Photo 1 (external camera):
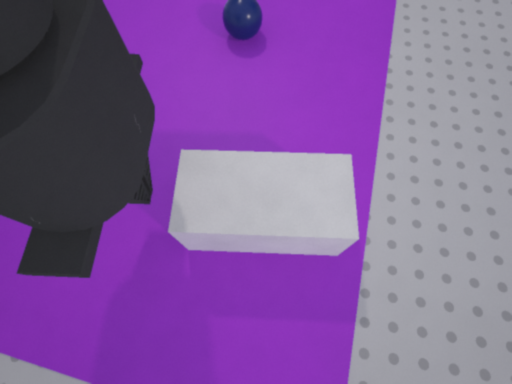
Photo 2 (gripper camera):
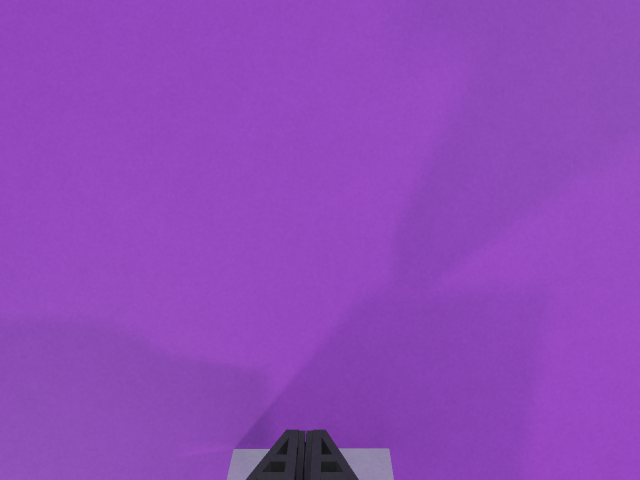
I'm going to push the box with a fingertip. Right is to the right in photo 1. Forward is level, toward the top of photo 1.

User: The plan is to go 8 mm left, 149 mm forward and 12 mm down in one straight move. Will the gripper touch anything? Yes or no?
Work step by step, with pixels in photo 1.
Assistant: Path of the gripper's tip: [139, 196] to [162, 25]
Height above the table: 29 mm to 17 mm
Nothing is in the way.
Answer: No
